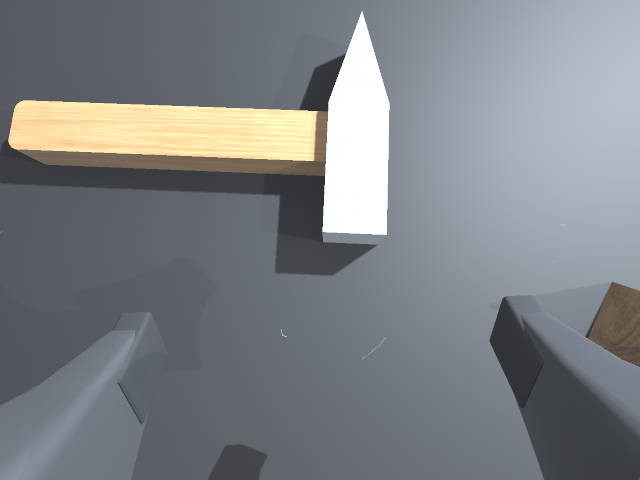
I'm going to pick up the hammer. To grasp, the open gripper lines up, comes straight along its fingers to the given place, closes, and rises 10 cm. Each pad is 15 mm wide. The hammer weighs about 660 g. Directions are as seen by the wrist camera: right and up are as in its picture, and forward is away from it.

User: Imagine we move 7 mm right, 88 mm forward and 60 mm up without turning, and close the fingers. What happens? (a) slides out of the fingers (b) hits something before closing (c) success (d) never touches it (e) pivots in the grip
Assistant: c
